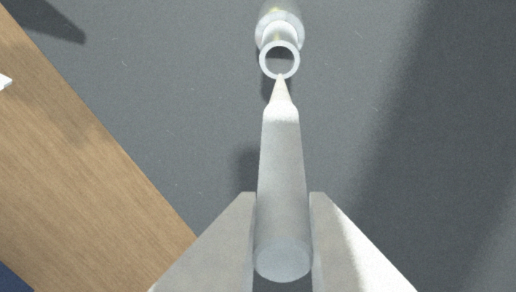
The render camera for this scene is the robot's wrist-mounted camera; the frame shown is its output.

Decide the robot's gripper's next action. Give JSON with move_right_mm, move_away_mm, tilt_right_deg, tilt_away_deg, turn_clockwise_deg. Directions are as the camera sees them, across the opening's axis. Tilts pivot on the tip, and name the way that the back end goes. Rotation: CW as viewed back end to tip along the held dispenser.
{"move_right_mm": -0.4, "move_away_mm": -1.2, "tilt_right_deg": 0, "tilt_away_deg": 0, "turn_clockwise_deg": 0}
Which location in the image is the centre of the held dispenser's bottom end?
[280, 75]
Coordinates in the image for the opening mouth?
[279, 60]
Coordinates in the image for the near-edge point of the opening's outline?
[279, 45]
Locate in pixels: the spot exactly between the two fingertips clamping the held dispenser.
[282, 205]
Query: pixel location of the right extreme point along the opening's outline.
[294, 60]
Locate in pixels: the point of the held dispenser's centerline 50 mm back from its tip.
[280, 119]
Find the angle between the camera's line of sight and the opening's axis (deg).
18°
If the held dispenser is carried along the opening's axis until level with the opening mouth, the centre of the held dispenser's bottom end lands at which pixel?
[280, 62]
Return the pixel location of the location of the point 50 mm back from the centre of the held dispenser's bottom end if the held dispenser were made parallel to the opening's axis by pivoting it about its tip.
[279, 119]
